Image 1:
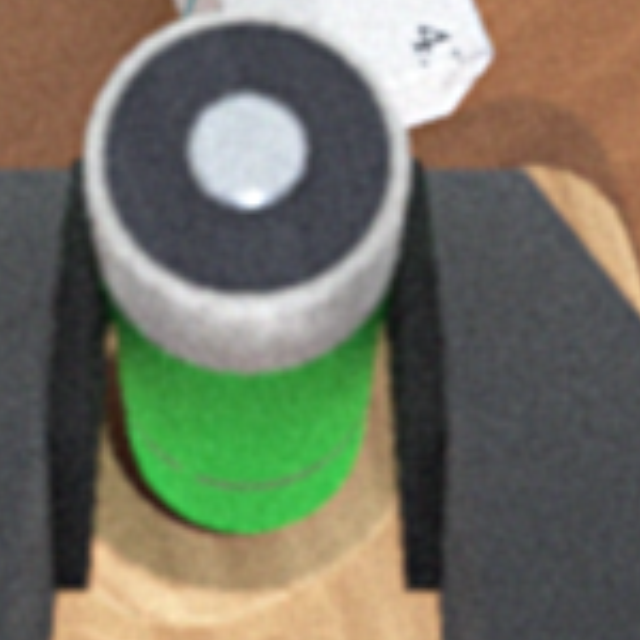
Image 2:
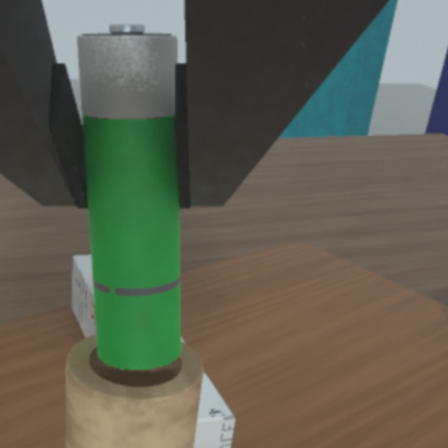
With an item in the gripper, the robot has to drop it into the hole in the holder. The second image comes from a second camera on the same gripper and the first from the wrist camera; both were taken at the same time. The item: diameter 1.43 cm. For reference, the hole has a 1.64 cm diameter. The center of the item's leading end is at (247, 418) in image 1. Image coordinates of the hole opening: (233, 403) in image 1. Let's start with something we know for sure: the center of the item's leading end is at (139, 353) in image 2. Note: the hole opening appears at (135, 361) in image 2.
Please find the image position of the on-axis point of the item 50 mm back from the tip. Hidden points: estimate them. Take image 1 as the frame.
(247, 155)
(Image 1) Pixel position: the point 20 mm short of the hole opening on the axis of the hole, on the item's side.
(270, 356)
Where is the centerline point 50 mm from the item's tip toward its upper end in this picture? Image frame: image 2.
(127, 33)
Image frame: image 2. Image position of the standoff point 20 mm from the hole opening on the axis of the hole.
(143, 255)
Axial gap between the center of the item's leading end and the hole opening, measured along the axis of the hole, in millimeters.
2.4 mm
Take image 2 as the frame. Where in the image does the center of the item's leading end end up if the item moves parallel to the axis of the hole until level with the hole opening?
(138, 365)
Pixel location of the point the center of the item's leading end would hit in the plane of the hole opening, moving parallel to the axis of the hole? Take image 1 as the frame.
(243, 423)
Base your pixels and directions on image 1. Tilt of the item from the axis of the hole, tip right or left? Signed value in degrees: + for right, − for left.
6
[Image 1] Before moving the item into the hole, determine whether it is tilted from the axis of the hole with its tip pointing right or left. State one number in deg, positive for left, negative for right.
-6
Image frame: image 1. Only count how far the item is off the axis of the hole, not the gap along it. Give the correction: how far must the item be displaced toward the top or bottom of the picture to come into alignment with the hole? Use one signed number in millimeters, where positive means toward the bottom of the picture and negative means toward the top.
-1.2 mm
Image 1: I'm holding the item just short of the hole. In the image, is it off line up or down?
down
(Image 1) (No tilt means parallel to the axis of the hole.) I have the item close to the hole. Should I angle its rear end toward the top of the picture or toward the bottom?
Bottom
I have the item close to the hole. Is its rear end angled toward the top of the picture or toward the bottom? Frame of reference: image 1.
Top
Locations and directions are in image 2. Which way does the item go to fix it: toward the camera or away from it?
Away from the camera, 1.2 mm.
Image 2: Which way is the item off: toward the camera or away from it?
Toward the camera, 1.2 mm.
